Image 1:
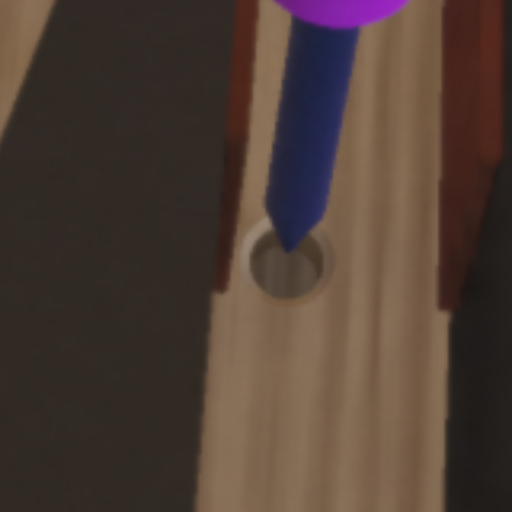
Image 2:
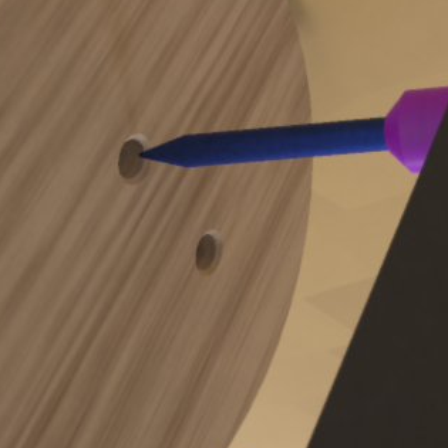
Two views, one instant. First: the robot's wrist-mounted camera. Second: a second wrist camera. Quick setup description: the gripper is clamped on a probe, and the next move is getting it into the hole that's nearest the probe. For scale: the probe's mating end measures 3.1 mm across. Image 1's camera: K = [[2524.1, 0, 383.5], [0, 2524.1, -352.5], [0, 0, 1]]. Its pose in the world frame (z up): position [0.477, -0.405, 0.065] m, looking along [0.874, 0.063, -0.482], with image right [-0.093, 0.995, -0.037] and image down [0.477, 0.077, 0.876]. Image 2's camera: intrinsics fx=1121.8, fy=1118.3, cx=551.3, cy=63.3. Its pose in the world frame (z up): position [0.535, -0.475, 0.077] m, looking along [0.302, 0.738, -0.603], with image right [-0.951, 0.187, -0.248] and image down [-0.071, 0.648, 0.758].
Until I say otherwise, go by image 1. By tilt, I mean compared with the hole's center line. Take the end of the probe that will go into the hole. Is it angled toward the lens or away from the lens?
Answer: Toward the lens

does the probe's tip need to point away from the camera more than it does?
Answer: yes

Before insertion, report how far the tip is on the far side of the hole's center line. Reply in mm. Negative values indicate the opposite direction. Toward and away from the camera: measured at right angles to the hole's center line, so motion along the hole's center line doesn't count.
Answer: +0.5
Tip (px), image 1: (287, 248)
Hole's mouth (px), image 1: (287, 259)
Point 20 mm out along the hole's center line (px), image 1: (314, 137)
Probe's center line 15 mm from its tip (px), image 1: (314, 90)
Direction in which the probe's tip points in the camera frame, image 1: [-0.11, 0.66, 0.74]
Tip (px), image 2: (139, 155)
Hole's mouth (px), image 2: (135, 159)
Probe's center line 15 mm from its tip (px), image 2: (293, 141)
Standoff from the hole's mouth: 0.2 mm
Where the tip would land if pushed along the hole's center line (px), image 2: (138, 155)
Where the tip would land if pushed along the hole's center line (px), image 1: (287, 249)
